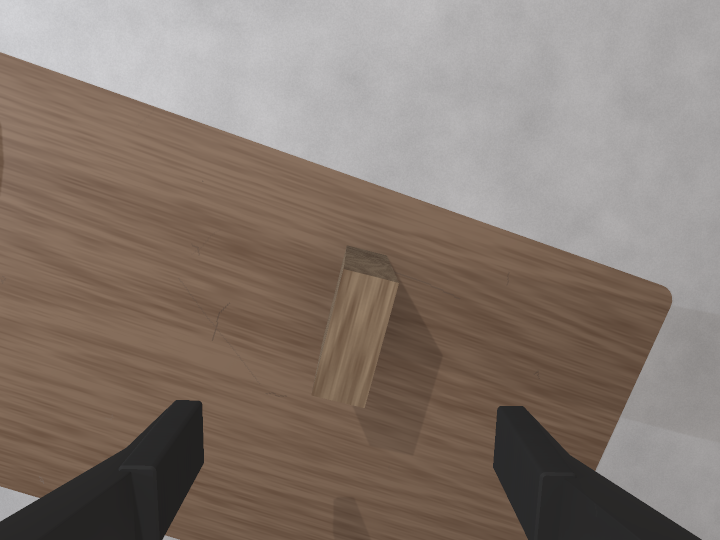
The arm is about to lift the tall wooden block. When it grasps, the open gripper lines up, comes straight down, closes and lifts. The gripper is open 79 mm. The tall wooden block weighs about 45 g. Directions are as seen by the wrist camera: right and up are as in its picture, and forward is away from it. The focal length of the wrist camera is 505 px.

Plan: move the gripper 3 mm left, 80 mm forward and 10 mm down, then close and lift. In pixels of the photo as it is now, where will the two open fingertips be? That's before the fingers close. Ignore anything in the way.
(254, 394) and (438, 398)

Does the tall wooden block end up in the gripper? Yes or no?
No
